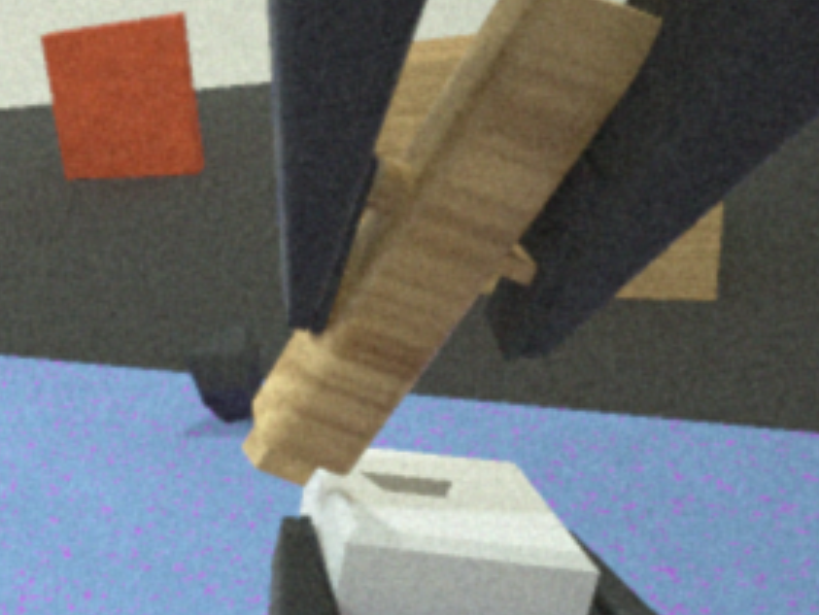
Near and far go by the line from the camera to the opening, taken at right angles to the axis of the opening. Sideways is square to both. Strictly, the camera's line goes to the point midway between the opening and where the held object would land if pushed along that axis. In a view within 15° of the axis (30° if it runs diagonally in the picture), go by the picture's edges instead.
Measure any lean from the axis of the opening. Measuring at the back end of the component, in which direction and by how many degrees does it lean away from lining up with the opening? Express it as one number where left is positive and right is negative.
-19.8°
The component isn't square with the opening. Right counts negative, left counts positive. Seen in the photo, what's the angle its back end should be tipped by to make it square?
19.8°
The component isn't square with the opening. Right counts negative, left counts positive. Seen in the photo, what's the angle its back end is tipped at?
-19.8°
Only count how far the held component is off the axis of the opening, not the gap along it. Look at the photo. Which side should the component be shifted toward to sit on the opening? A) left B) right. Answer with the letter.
B
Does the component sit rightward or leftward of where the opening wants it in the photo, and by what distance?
Leftward, 16.0 mm
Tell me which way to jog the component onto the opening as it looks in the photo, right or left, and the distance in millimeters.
Right, 16.0 millimeters
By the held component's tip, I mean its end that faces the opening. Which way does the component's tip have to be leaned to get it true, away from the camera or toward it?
Toward
